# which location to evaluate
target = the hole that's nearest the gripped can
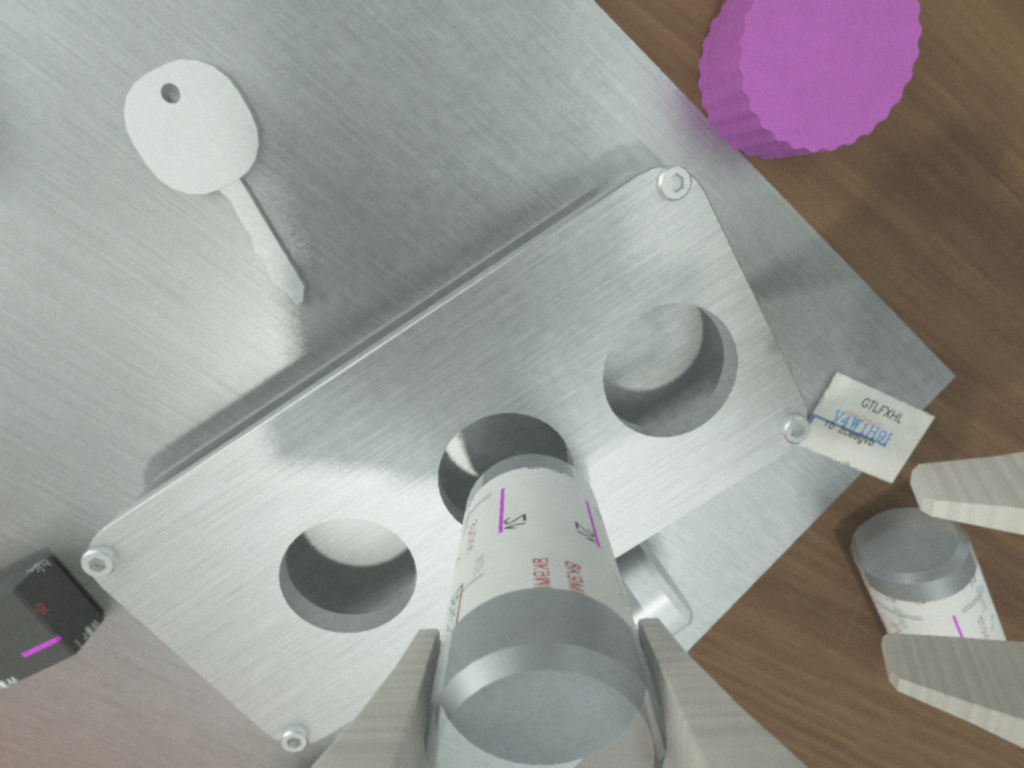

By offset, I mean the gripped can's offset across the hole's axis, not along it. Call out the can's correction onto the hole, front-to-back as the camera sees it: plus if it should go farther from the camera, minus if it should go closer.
-7.5 mm
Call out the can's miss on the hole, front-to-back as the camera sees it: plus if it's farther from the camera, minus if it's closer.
+7.5 mm
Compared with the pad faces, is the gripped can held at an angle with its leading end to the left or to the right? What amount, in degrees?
0°
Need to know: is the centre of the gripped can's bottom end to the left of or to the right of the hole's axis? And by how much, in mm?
right, 3.4 mm
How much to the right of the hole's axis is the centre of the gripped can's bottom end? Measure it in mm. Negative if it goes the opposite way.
3.4
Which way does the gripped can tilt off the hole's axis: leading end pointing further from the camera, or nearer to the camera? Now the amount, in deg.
further, 5°
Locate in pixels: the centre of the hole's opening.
[506, 477]
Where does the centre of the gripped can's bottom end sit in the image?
[531, 512]
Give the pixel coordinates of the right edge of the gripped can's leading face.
[586, 499]
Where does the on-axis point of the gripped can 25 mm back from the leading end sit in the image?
[535, 575]
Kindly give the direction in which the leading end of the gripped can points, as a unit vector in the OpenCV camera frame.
[0.01, -0.25, 0.97]
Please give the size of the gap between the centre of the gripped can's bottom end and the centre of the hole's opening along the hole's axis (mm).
5.1 mm
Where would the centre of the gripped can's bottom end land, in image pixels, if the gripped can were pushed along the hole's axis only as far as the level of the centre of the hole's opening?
[528, 501]
